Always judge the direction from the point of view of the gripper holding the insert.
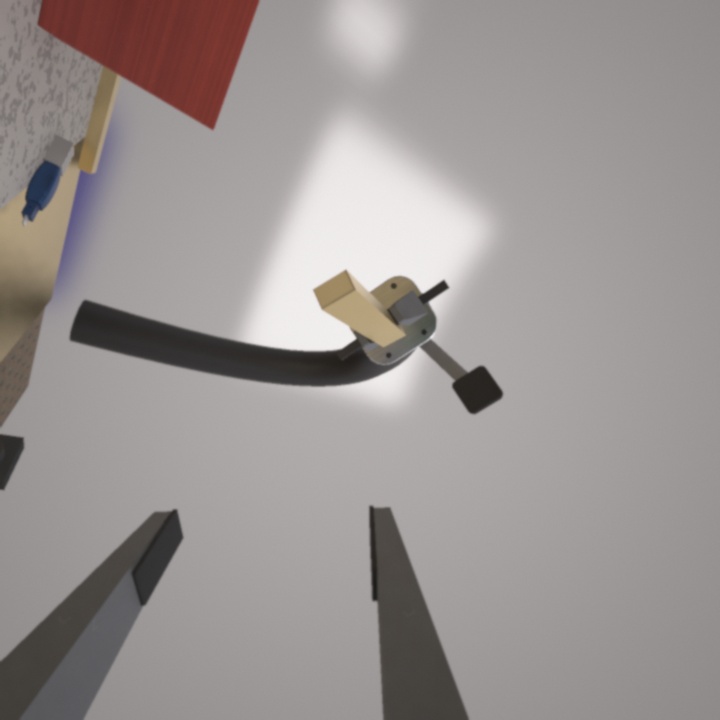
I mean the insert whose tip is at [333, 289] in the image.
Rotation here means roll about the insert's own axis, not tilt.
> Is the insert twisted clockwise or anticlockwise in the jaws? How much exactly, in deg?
5 degrees anticlockwise
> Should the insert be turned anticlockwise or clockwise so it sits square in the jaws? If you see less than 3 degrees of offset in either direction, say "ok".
Clockwise
